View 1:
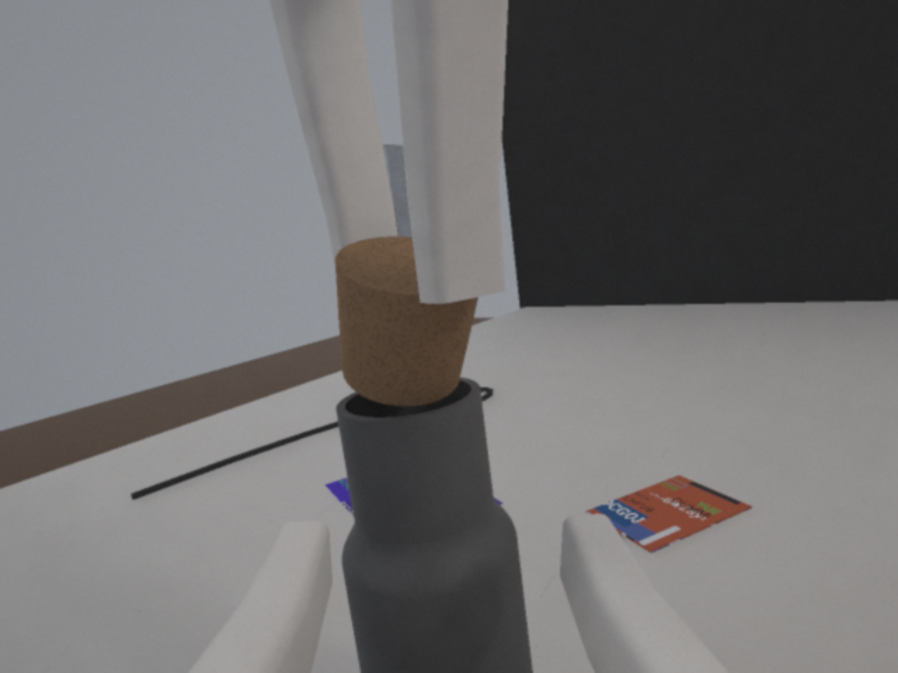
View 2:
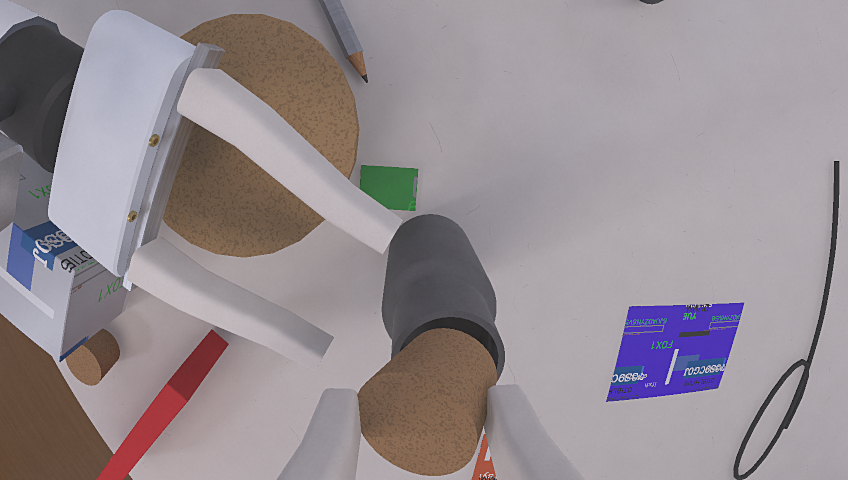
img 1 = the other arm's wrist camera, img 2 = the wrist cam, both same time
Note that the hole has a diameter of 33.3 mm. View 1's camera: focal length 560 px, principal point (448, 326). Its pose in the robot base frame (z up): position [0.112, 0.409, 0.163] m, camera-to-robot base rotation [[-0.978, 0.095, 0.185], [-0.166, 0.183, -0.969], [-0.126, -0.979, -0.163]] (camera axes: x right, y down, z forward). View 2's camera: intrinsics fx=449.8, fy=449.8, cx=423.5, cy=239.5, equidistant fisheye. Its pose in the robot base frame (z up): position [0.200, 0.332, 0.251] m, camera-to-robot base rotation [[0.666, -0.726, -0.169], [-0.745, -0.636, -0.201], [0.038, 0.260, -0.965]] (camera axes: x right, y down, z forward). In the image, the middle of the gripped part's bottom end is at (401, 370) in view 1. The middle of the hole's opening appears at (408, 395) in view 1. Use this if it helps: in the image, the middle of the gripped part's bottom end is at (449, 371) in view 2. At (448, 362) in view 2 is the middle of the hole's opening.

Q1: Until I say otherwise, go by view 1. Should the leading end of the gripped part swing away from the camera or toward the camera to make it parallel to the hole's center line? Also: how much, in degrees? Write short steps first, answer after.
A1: If it were straight, the gripped part would be seen about 77° from end-on
It's seen about 56° from end-on
Its tail end leans 77 - 56 = 21° toward the camera, so its leading end points away from the camera
=> toward, 21 degrees
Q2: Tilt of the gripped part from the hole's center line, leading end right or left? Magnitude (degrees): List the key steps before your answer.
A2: Leading end at (401, 370)
30 mm back along its center line: (410, 263)
If it were straight, that would be at (385, 254)
The difference has a component of 23.0 px right
At about 4.14 px/mm, that's 23.0 / 4.14 = 5.6 mm
Its tail end leans asin(5.6 / 30) = 11° that way, so its leading end points left
=> left, 11 degrees
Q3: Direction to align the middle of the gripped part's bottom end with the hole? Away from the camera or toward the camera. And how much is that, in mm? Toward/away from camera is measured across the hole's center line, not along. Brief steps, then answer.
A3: View 1: leading end at (401, 370), hole at (408, 395)
View 2: leading end at (449, 371), hole at (448, 362)
Let g be the gap along the axis, d the offset away from view 1's camera, and s the offset to the right in view 1
s ≈ -0.8 mm
In view 1 it looks 6.7 mm out along the axis: 0.96 g + 0.27 d = 6.7
In view 2 it looks -0.1 mm across the axis (right is positive): 0.82 d - 0.58 s = -0.1
Solving: g = 7.2 mm, d = -0.7 mm
=> away, 0.7 mm
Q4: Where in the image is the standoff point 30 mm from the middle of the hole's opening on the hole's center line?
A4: (392, 282)
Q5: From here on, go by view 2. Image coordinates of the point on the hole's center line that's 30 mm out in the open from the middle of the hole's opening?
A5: (458, 417)
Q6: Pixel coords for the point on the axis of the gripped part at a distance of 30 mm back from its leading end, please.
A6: (413, 427)
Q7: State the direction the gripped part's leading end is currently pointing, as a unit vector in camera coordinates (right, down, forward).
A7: [0.36, -0.26, 0.90]
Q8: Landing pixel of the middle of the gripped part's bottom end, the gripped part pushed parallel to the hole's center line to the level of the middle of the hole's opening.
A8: (448, 359)
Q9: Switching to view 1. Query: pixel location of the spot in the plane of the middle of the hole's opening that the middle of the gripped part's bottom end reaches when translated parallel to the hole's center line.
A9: (405, 396)
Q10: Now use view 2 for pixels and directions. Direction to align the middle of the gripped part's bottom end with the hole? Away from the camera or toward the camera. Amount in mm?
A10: away, 1.0 mm
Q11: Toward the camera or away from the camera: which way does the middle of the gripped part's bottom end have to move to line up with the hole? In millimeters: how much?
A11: away, 1.0 mm
